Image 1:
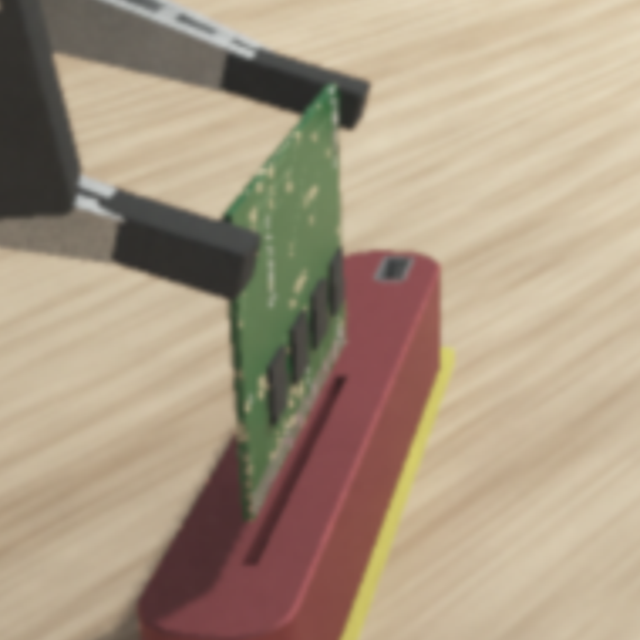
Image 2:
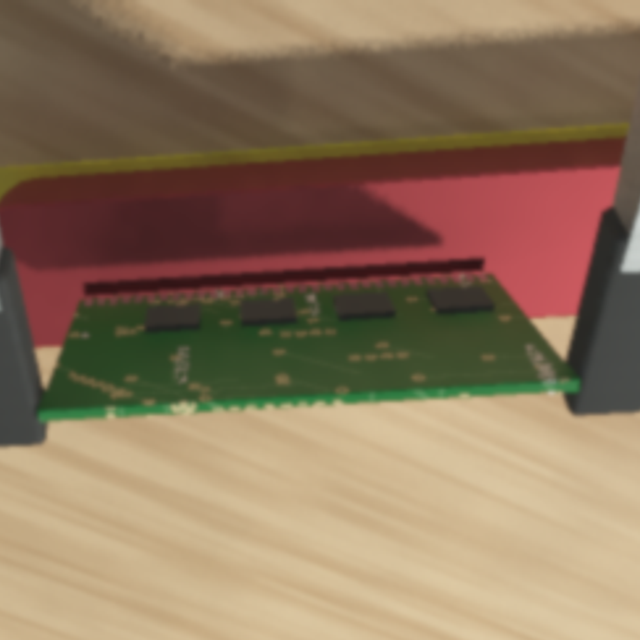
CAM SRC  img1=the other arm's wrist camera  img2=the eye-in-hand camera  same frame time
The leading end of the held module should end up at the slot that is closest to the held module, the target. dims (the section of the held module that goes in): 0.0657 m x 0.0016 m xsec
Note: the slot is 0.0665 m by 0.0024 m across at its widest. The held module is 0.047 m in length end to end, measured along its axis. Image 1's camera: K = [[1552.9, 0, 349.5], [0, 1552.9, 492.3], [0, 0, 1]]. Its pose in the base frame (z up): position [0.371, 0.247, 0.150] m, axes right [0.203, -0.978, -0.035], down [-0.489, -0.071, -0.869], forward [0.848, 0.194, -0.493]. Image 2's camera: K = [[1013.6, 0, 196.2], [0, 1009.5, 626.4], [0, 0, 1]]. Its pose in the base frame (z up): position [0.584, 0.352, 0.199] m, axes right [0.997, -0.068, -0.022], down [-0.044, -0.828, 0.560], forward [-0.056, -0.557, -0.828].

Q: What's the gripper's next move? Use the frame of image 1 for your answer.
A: It's lined up and straight, so push it straight in.
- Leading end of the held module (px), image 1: (299, 422)
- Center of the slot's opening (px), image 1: (300, 460)
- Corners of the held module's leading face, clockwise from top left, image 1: (335, 344), (344, 344), (255, 518), (244, 517)
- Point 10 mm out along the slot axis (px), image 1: (297, 406)
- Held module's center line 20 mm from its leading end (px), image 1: (294, 308)
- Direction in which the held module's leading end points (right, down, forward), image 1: [0.03, 0.87, 0.49]
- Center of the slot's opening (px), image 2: (281, 277)
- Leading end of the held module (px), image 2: (283, 290)
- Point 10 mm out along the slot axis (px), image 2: (284, 294)
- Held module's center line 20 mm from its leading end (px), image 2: (291, 330)
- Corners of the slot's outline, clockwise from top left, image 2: (85, 282), (482, 257), (480, 271), (86, 296)
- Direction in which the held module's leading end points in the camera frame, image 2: [0.02, -0.56, 0.83]
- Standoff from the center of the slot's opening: 7.2 mm
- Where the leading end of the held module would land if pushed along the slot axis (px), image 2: (281, 278)
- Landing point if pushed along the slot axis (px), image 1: (302, 460)
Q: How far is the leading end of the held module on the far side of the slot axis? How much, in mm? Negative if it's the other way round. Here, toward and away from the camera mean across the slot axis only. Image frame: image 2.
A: 0.3
